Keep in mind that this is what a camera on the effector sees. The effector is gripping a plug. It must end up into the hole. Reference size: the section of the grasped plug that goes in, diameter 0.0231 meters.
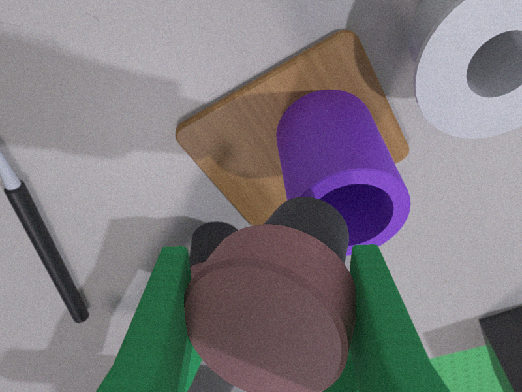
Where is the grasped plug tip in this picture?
[308, 233]
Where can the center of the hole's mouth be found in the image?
[351, 216]
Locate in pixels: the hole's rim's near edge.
[344, 185]
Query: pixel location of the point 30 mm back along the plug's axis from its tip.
[273, 305]
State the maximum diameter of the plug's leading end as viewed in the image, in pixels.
81 px
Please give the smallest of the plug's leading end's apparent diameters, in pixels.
68 px
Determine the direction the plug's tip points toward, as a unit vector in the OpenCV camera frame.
[0.32, -0.41, 0.85]
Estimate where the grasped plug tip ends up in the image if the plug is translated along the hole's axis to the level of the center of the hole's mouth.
[303, 211]
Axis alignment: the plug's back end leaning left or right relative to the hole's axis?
left
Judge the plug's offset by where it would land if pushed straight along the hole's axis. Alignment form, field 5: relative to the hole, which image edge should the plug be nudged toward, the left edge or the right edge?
Right edge
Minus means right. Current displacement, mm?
11.9 mm
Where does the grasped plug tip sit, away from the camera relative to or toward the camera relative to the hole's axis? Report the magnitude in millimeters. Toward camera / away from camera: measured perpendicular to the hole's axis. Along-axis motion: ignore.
toward, 6.6 mm
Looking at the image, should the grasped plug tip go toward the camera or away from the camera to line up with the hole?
away
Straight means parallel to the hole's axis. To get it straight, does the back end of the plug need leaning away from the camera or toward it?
Away from the camera
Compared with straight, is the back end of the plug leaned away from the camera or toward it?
Toward the camera
